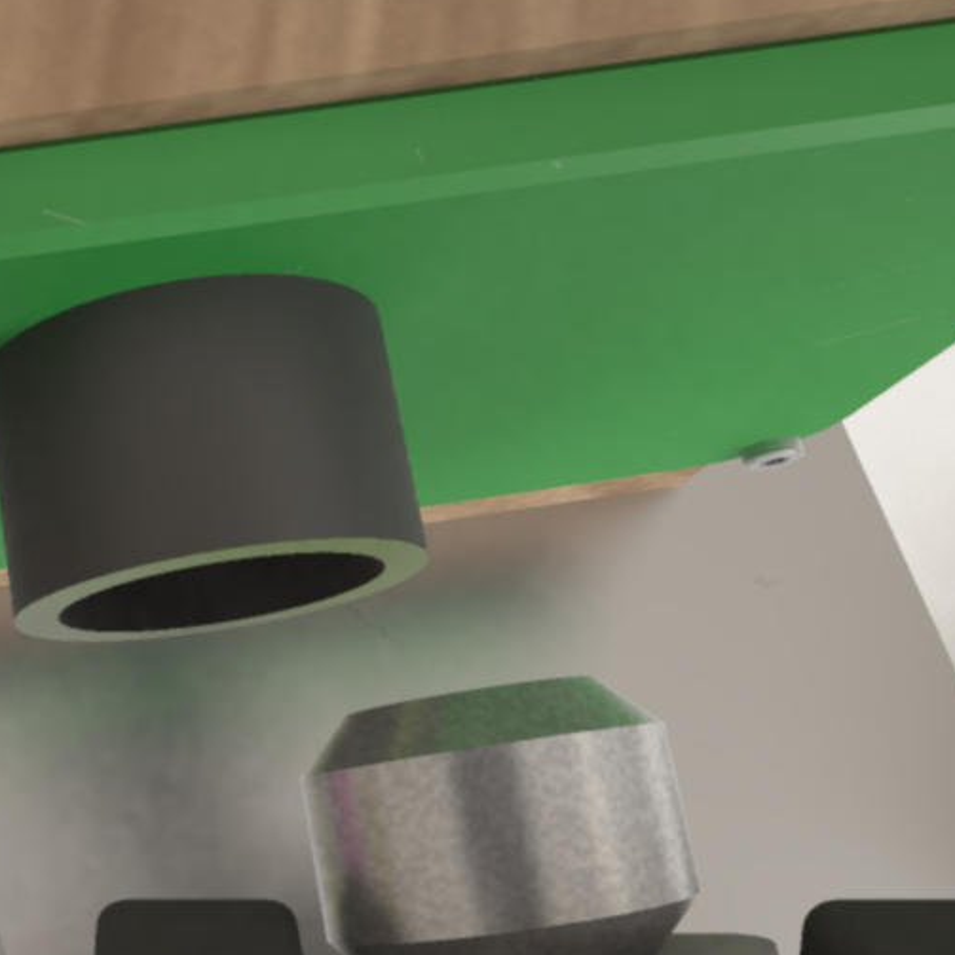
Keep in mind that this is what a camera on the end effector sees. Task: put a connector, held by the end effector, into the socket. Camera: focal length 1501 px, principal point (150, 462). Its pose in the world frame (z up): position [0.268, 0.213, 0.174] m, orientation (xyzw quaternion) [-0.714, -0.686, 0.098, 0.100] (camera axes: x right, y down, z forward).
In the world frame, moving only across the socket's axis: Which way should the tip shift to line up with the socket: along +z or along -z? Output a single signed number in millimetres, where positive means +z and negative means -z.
-6.8
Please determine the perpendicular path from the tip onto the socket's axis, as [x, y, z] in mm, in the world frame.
[1.3, -11.5, -6.8]
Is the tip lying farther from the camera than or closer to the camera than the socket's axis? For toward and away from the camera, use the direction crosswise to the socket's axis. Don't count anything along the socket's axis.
Closer
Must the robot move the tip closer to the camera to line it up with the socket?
No
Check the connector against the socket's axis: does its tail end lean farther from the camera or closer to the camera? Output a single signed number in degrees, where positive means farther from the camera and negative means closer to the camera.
+2
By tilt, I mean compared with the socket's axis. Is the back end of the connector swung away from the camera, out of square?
Yes
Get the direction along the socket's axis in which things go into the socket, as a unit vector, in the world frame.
[-0.99, -0.11, 0.00]
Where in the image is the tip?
(467, 698)
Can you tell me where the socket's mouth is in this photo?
(221, 594)
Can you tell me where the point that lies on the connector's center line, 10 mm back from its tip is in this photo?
(505, 891)
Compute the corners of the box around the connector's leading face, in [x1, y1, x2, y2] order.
[344, 676, 593, 718]
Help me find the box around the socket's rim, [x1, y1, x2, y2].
[58, 551, 385, 631]
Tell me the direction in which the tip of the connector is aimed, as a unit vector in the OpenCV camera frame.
[-0.14, -0.96, 0.24]
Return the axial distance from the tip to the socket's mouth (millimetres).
8.7
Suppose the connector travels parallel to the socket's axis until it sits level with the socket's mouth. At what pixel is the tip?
(434, 539)
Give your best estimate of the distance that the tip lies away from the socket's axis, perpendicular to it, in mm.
13.4
